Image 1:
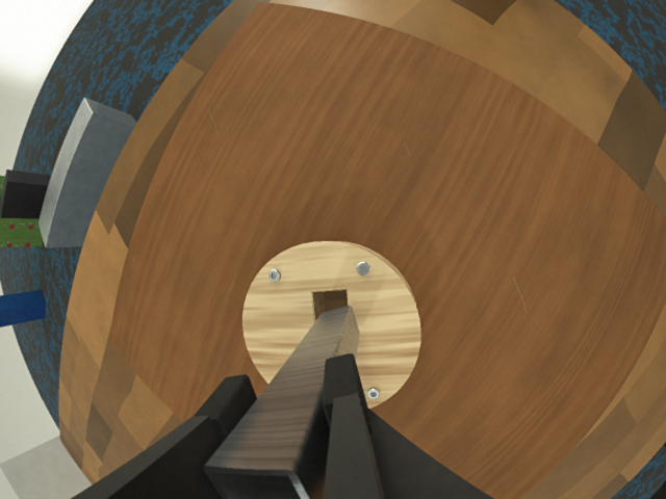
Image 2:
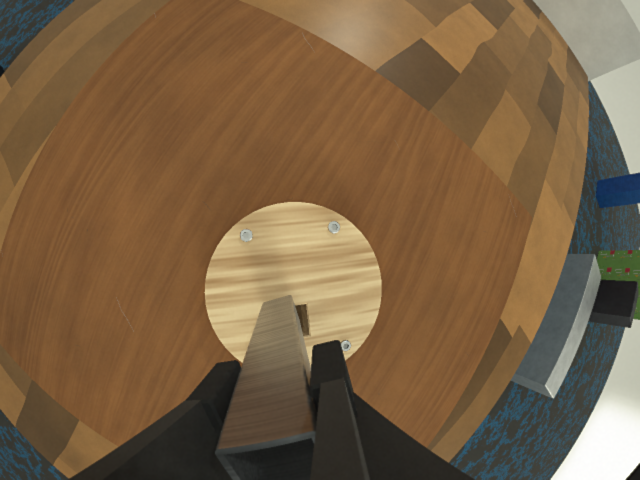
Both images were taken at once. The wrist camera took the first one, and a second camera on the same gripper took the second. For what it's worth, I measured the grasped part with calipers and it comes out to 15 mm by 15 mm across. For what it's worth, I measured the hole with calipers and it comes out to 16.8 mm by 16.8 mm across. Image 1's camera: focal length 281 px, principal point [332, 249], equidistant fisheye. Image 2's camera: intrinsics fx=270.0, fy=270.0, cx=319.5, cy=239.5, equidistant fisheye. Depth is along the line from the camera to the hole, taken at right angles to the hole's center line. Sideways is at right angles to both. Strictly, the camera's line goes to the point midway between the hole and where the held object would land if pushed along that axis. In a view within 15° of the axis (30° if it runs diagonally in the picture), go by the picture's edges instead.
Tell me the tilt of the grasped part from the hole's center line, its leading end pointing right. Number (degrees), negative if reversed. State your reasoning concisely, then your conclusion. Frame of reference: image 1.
Leading end at [340, 324]
50 mm back along its center line: [321, 370]
If it were straight, that would be at [304, 370]
The difference has a component of 16.9 px right
At about 3.25 px/mm, that's 16.9 / 3.25 = 5.2 mm
Its tail end leans asin(5.2 / 50) = 6° that way, so its leading end points left
So: -6
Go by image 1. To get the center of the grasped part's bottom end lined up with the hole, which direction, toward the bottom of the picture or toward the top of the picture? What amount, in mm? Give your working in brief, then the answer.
Leading end at [340, 324], hole at [330, 308]
Gap along the axis ≈ 4.1 mm
Pushed straight in, it lands at [342, 321]
Its miss has a component of 12.4 px toward the bottom of the picture
Scale that way ≈ 2.0 px/mm
Offset = 12.4 / 2.0 = 6.2 mm
So: up, 6.2 mm
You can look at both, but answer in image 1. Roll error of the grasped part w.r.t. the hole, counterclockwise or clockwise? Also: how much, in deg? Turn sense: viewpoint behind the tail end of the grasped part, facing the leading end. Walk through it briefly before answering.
Across its leading end, its midline runs from [325, 327] to [356, 320]
Matched to the hole, that would run from [324, 325] to [356, 322]
So it's rolled about 10° counterclockwise
So: counterclockwise, 10 degrees
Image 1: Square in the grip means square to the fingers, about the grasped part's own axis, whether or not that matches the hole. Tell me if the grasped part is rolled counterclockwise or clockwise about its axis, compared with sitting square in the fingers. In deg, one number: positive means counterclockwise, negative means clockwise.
+1
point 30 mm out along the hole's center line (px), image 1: [311, 327]
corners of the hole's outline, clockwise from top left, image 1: [312, 292], [346, 290], [349, 324], [315, 325]
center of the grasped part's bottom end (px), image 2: [281, 312]
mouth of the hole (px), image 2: [291, 322]
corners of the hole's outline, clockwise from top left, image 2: [273, 308], [306, 304], [309, 335], [277, 340]
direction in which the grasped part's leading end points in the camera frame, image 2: [-0.13, 0.02, 0.99]
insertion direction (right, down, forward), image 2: [-0.24, 0.03, 0.97]
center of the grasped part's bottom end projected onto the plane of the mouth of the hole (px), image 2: [280, 311]
